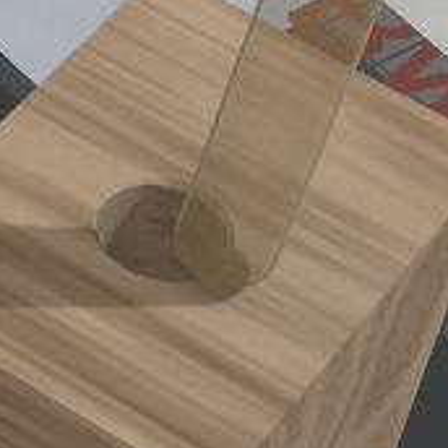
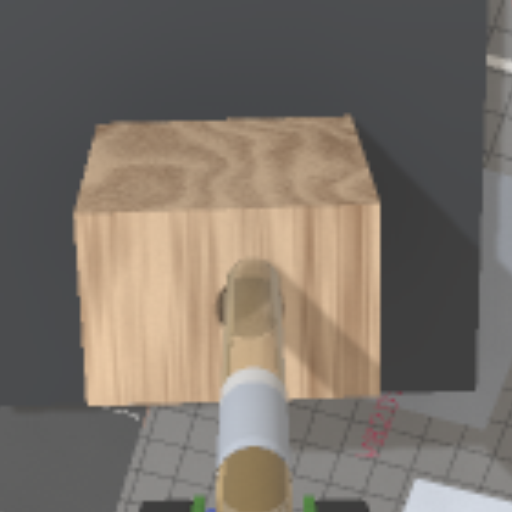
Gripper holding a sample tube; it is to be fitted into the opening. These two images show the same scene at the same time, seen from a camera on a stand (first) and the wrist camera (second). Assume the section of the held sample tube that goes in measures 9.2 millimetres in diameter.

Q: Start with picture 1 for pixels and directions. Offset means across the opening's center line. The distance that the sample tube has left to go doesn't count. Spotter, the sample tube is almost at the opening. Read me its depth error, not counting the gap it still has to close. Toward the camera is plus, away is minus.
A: +2.6 mm
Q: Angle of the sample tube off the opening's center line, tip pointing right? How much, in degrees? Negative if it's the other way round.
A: -4
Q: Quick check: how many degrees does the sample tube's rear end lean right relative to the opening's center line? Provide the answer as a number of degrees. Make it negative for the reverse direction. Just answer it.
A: 4
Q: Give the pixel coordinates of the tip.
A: [223, 251]
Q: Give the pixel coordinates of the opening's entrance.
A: [162, 228]
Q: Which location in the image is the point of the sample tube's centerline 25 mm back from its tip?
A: [302, 45]
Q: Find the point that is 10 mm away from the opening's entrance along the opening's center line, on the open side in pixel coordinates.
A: [184, 147]
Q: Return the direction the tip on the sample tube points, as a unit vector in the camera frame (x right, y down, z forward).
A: [-0.16, 0.71, 0.69]
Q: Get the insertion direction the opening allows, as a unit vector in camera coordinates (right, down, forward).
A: [-0.10, 0.72, 0.68]
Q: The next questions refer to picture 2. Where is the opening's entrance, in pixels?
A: [250, 309]
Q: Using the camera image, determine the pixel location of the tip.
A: [253, 281]
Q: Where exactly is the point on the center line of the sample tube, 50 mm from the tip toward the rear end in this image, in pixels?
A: [253, 402]
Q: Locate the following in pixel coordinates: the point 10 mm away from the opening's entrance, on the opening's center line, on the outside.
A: [251, 333]
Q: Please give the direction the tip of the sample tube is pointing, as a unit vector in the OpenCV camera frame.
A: [0.01, -0.28, 0.96]
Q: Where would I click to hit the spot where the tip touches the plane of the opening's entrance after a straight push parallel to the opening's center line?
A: [252, 277]
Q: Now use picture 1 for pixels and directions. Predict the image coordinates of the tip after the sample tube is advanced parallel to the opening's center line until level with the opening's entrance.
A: [219, 266]
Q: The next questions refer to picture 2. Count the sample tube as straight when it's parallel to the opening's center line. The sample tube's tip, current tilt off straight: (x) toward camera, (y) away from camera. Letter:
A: y
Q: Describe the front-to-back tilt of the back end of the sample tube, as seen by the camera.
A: Leaning toward the camera
